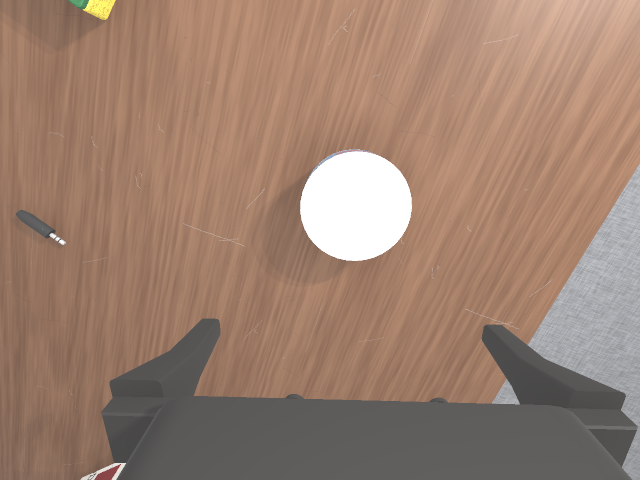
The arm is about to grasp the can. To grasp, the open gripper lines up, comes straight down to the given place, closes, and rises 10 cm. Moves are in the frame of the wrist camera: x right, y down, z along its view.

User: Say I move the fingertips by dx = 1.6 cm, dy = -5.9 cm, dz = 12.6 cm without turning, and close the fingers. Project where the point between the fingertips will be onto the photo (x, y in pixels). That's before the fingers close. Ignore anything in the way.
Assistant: (356, 209)

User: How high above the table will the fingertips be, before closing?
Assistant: 3.0 cm

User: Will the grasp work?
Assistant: Yes

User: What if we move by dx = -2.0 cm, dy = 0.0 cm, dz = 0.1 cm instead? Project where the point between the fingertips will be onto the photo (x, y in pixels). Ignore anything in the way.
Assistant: (298, 328)

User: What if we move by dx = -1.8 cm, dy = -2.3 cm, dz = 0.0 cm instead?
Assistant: (303, 269)

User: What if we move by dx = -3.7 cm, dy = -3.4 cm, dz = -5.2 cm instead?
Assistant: (213, 244)

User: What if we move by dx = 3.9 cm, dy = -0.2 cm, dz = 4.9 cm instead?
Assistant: (413, 300)

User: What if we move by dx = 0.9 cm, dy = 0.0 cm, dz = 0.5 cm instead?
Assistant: (371, 325)

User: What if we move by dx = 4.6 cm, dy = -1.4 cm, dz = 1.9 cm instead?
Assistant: (448, 288)

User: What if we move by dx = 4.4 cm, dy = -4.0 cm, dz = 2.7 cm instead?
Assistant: (437, 229)

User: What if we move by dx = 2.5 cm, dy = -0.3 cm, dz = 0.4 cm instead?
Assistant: (411, 318)
